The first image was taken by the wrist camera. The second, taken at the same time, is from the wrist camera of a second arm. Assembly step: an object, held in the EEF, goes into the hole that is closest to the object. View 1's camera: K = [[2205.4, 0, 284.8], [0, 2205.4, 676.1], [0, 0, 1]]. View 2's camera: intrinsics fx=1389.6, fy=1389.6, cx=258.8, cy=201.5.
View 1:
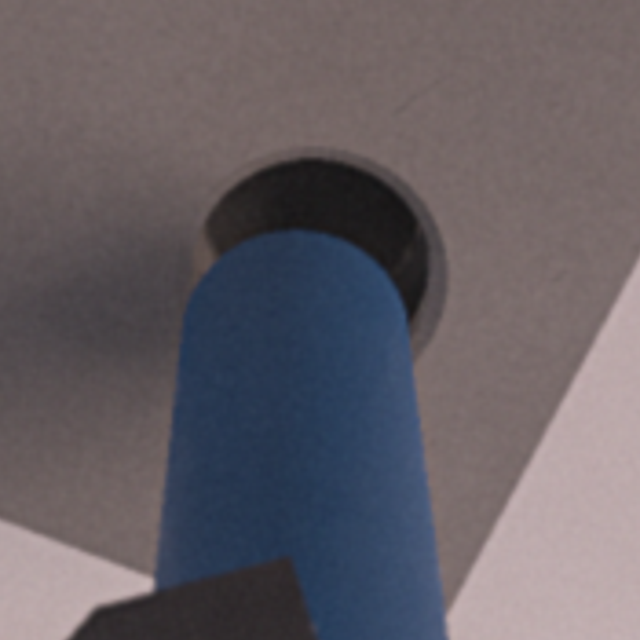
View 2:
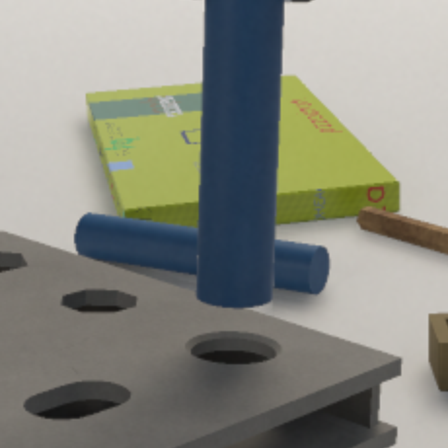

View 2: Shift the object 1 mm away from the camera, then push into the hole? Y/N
Yes. It's already straight, so go ahead.
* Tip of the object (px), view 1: (294, 340)
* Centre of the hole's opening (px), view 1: (311, 281)
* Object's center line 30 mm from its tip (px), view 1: (296, 530)
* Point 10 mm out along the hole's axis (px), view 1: (311, 330)
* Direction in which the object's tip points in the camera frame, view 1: [0.00, -0.50, 0.87]
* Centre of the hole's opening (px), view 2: (233, 347)
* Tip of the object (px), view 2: (234, 296)
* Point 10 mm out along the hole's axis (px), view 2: (235, 301)
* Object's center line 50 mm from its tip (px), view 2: (242, 54)
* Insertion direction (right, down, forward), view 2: [-0.04, 0.97, 0.24]
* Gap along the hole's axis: 11 mm
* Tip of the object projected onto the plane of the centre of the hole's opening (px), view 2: (232, 349)
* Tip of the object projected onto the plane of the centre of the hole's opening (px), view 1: (295, 283)
